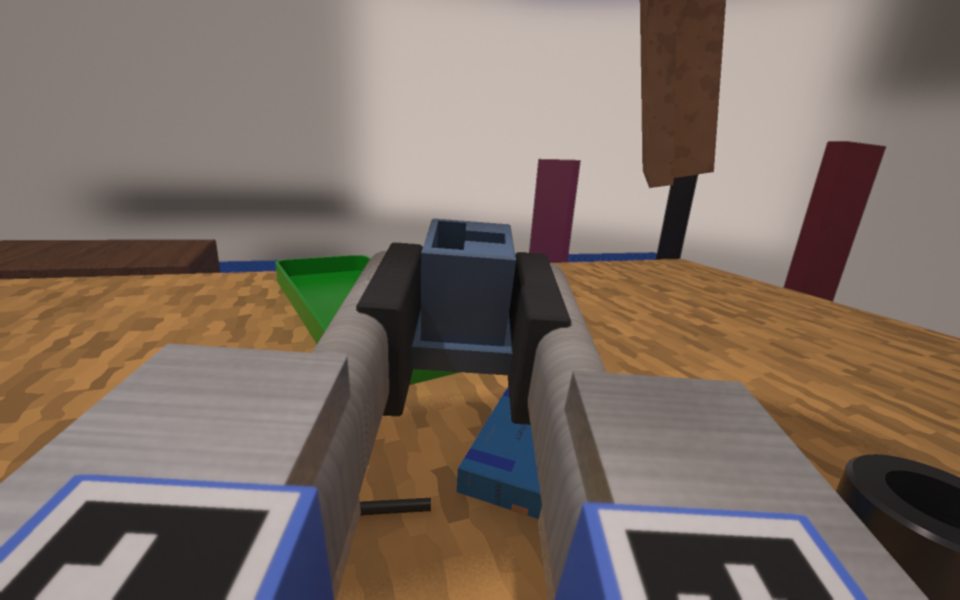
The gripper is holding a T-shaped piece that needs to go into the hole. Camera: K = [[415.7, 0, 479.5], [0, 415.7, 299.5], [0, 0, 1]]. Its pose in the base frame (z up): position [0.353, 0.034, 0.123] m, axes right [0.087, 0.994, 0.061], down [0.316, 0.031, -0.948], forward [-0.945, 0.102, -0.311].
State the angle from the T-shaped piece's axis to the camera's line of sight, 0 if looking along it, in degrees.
72.6°
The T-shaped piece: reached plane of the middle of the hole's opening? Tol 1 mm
No
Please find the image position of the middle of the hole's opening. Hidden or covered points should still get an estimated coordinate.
x=470, y=235
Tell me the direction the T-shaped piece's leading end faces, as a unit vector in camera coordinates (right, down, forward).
[0.21, 0.84, 0.50]
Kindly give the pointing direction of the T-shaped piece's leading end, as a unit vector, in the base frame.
[-0.19, 0.29, -0.94]
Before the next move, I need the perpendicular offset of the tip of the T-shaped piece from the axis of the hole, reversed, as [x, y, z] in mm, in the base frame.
[4.8, -37.4, -1.1]
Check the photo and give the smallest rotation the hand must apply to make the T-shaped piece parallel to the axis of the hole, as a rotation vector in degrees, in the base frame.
[-16, 2, 4]
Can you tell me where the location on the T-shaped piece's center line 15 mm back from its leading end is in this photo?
x=680, y=83
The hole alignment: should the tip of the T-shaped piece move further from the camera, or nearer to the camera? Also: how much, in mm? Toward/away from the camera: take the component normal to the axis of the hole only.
Nearer, 16.7 mm
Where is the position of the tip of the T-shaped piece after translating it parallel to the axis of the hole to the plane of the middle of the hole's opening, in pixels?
x=658, y=234
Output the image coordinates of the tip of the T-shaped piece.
x=677, y=174
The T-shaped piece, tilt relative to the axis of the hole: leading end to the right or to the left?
Right
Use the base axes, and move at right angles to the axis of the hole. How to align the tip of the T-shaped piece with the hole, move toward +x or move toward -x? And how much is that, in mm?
+x, 4.8 mm
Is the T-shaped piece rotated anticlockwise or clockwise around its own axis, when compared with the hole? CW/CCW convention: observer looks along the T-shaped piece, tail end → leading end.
Clockwise
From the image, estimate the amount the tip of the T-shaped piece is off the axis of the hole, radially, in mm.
37.8 mm
